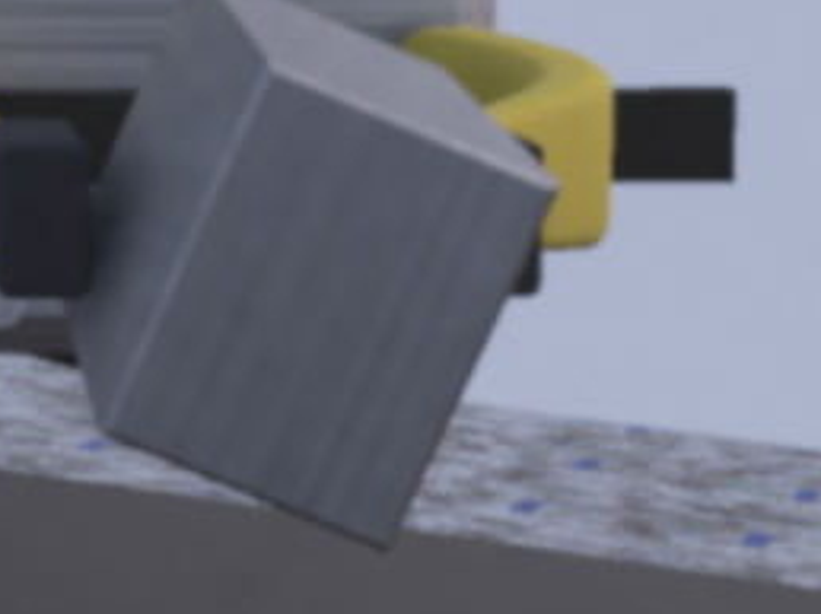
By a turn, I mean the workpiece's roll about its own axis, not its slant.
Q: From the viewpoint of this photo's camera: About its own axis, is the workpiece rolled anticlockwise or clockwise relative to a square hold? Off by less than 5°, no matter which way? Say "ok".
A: clockwise

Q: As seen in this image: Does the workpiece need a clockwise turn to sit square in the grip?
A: no

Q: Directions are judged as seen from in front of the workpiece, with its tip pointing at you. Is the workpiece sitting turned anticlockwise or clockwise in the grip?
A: clockwise
